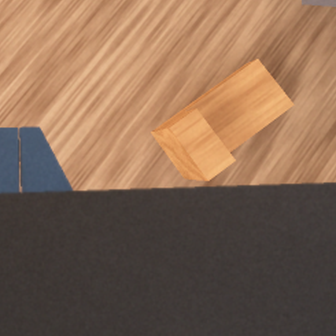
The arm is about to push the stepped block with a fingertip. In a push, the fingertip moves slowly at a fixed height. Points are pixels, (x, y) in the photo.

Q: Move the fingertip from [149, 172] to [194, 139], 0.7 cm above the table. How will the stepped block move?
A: It slides along with almost no turn.
